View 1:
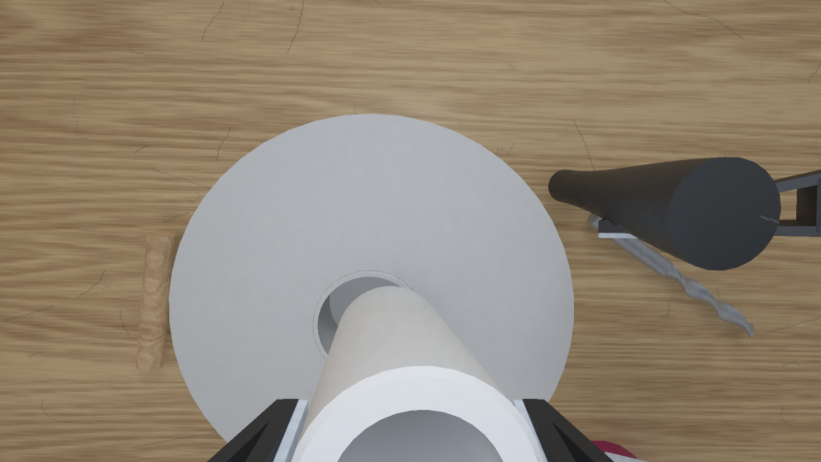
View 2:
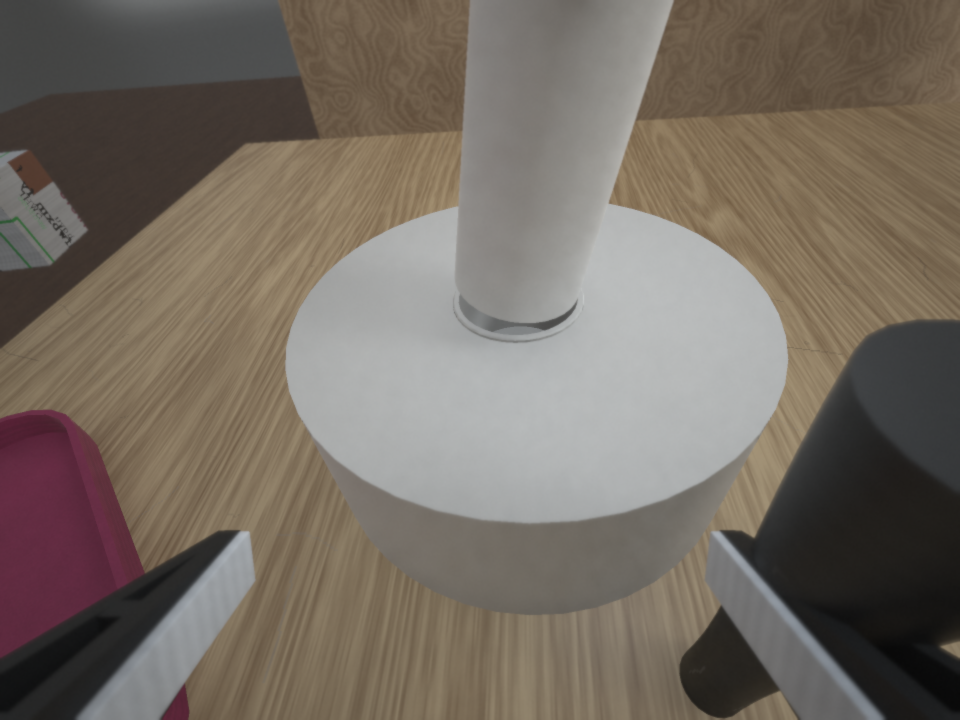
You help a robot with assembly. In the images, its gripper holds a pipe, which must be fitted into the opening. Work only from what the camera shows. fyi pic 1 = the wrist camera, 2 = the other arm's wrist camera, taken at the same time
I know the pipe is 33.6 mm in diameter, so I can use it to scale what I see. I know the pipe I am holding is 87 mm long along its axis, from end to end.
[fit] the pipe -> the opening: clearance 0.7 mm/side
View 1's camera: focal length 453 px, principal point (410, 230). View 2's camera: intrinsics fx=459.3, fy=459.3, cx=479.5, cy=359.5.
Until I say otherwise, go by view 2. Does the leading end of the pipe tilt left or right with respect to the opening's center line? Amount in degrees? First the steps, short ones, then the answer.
Leading end at (517, 279)
50 mm back along its center line: (556, 67)
If it were straight, that would be at (511, 62)
The difference has a component of 44.0 px right
At about 5.32 px/mm, that's 44.0 / 5.32 = 8.3 mm
Its back end leans asin(8.3 / 50) = 10° that way, so its leading end points left
=> Left, 10°
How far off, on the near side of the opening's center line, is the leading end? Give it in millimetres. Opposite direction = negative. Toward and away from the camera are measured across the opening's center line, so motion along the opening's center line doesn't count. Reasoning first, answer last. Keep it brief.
View 2: leading end at (517, 279), opening at (517, 296)
View 1: leading end at (389, 339), opening at (369, 326)
Let g be the gap along the axis, d the offset away from view 2's camera, and s the offset to the right in view 2
s ≈ -0.1 mm
In view 2 it looks 4.4 mm out along the axis: 0.81 g + 0.59 d = 4.4
In view 1 it looks 7.0 mm across the axis (right is positive): -0.98 d - 0.18 s = 7.0
Solving: g = 10.6 mm, d = -7.1 mm
=> 7.1
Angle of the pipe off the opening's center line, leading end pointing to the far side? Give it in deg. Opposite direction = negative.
4
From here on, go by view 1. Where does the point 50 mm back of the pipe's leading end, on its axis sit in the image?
(400, 396)
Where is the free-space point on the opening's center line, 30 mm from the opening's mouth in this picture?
(362, 367)
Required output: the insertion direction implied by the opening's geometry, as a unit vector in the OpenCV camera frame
[-0.02, -0.16, 0.99]
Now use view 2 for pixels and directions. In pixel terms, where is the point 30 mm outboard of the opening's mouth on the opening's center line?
(515, 198)
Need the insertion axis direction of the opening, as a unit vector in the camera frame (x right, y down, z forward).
[0.08, 0.72, 0.69]
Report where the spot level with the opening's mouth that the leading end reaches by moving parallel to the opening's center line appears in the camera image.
(517, 311)
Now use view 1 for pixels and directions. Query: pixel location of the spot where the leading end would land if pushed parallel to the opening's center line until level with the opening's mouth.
(390, 326)
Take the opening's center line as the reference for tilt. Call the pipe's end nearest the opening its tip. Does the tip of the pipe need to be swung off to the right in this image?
Yes.
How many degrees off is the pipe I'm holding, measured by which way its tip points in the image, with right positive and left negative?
-3°
